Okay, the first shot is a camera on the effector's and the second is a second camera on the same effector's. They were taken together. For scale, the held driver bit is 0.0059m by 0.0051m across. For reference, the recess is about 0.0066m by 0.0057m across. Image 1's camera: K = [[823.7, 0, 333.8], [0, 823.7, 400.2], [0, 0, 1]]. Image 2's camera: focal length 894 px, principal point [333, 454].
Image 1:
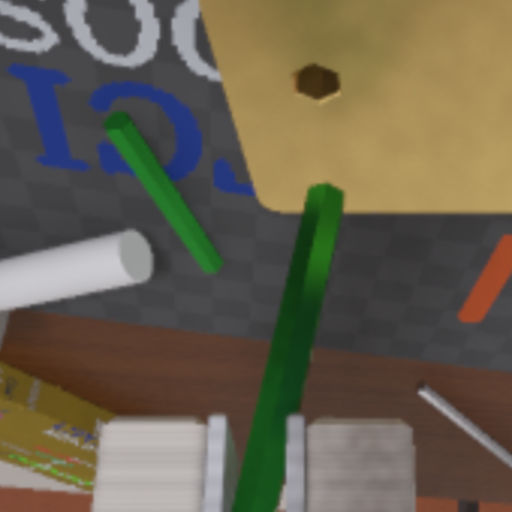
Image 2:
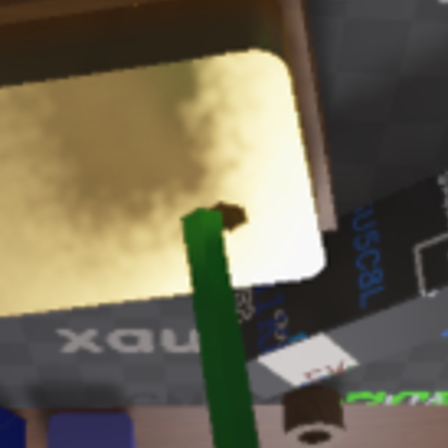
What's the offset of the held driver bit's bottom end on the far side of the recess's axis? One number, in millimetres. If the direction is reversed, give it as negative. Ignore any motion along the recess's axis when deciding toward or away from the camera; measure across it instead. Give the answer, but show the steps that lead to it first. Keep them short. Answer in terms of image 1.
Image 1: tip at [327, 193], recess at [316, 84]
Image 2: tip at [201, 220], recess at [225, 217]
Let g be the gap along the axis, d the offset away from image 1's camera, and s the offset to the right in image 1
s ≈ 3.1 mm
In image 1 it looks 13.9 mm out along the axis: 0.72 g + 0.69 d - 0.01 s = 13.9
In image 2 it looks 0.2 mm out along the axis: 0.78 g - 0.62 d = 0.2
Solving: g = 8.9 mm, d = 10.9 mm
Final answer: 10.9
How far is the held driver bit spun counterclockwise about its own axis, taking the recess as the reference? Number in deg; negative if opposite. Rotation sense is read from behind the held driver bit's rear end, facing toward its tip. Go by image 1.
-7
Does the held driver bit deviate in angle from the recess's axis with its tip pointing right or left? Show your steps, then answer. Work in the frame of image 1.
Tip at [327, 193]
30 mm back along its center line: [283, 388]
If it were straight, that would be at [307, 390]
The difference has a component of 24.7 px left
At about 8.02 px/mm, that's 24.7 / 8.02 = 3.1 mm
Its rear end leans asin(3.1 / 30) = 6° that way, so its tip points right
Final answer: right
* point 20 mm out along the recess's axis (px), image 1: [301, 210]
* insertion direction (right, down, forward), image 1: [0.08, -0.92, 0.39]
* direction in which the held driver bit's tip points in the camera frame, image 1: [0.18, -0.91, 0.38]
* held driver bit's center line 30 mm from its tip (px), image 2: [235, 433]
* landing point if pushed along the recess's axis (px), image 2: [200, 164]
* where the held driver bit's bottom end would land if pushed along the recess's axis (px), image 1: [332, 142]
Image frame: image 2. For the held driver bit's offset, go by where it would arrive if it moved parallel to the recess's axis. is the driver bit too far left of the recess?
yes
